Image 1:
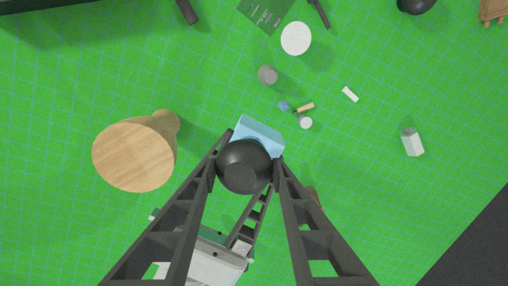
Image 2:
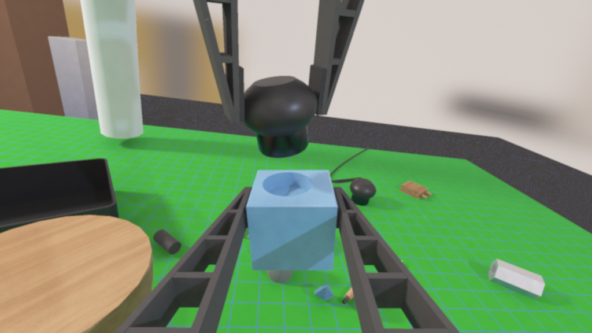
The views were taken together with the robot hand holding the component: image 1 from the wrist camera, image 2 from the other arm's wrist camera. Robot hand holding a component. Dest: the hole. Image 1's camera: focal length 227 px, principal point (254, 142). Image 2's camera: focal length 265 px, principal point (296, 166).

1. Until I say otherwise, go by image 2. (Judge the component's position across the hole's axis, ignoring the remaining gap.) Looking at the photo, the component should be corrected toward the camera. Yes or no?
Yes
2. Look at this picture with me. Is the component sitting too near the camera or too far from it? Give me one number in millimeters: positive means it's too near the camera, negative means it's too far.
-5 mm
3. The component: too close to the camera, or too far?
Too far
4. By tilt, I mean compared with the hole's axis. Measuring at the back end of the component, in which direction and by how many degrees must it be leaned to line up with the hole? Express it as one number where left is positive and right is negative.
-6°
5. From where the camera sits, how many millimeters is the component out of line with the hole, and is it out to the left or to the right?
2 mm, to the left
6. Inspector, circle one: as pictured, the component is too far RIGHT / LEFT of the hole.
Left
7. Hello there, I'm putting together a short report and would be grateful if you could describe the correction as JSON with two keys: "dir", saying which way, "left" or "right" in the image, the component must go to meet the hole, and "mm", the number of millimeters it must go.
{"dir": "right", "mm": 2}
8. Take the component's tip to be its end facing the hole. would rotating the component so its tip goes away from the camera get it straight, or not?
no
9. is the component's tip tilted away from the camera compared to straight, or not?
yes
